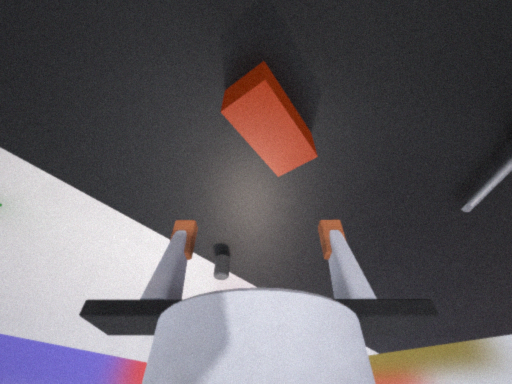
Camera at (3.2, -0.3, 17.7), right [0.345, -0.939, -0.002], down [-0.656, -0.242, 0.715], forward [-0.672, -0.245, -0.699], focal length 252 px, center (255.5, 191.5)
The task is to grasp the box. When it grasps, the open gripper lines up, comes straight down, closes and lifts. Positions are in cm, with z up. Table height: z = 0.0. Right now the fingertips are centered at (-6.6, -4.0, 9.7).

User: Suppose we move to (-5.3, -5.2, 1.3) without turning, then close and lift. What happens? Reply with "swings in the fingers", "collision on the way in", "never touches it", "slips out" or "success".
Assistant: success

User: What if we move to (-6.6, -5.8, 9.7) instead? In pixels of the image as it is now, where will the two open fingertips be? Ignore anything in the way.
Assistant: (231, 231) and (348, 231)
